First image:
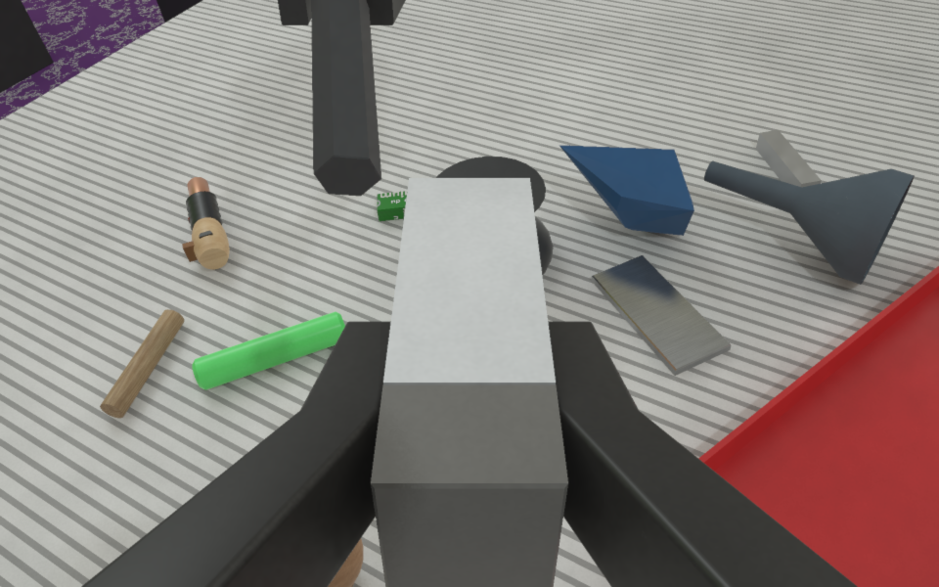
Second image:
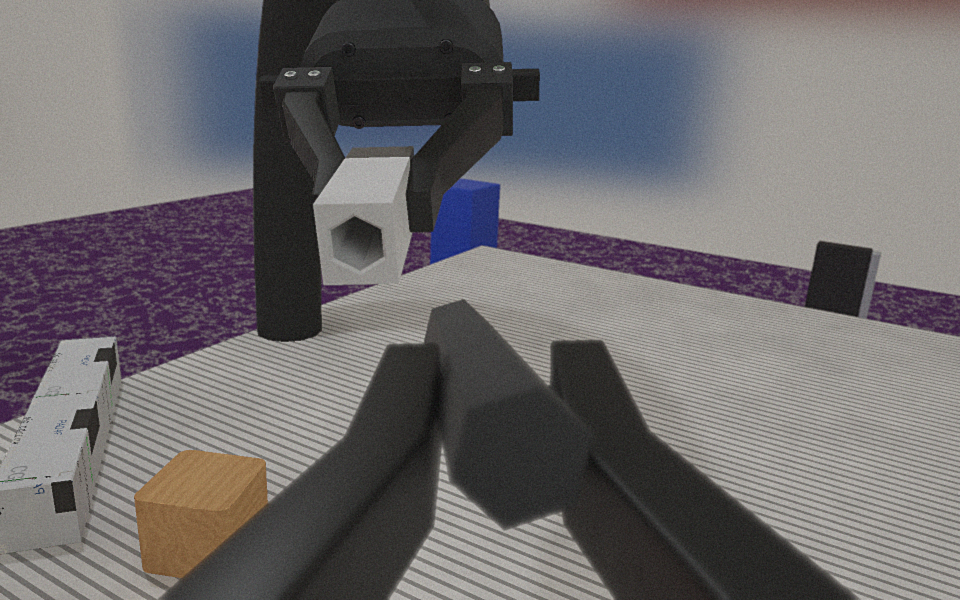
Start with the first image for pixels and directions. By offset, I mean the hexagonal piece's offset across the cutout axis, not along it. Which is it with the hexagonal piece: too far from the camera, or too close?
Too far from the camera, 12 mm.
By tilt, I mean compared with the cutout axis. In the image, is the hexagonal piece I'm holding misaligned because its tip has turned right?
Yes
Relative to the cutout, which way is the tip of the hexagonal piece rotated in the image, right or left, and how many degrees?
Right, 10 degrees
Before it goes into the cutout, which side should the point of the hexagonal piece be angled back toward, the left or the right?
It should be angled back toward the left.
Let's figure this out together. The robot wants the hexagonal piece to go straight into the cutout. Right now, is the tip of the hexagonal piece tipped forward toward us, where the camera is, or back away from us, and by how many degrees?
Back away from us, 18 degrees.
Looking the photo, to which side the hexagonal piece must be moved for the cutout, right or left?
Right
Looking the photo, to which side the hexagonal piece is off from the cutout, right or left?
Left
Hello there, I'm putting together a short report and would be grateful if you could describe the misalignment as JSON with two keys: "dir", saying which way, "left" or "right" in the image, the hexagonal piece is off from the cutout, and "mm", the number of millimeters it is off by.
{"dir": "left", "mm": 22}
